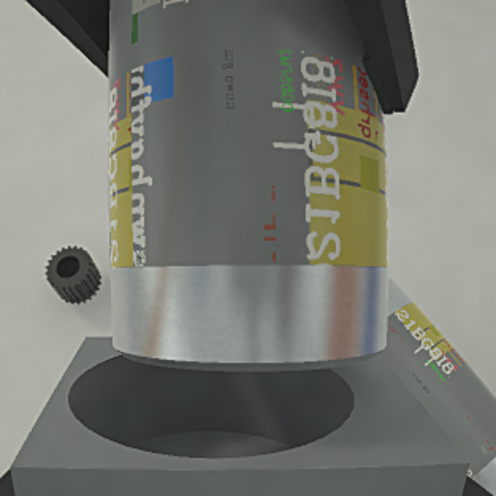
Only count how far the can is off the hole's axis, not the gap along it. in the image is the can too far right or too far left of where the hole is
too far right

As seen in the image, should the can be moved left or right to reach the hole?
Left

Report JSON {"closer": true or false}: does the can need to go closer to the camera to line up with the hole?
{"closer": true}

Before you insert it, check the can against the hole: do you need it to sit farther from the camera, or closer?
Closer

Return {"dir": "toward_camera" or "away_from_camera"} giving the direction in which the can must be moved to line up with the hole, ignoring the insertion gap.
{"dir": "toward_camera"}

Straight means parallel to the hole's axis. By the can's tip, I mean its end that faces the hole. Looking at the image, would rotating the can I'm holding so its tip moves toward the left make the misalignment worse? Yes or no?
No

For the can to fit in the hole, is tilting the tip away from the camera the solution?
Yes

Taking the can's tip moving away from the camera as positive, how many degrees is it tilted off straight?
-11°
